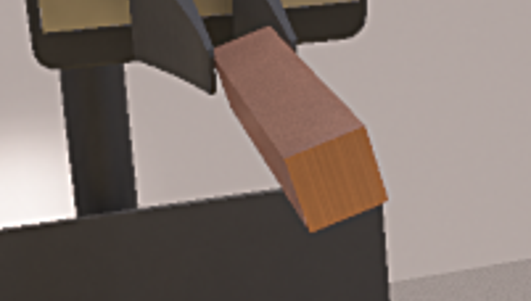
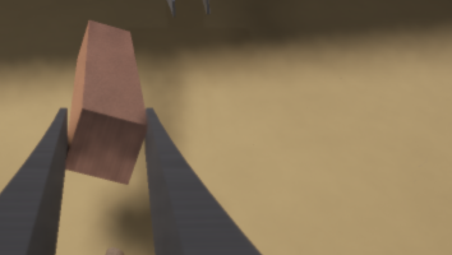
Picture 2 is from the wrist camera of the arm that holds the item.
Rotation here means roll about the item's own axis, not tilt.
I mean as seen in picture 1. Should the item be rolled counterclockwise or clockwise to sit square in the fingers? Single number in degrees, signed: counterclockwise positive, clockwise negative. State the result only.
-16.3

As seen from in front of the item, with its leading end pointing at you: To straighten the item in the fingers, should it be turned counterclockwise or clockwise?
clockwise

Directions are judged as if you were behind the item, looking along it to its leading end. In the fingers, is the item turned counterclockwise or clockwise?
clockwise

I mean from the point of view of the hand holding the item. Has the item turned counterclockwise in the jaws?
no
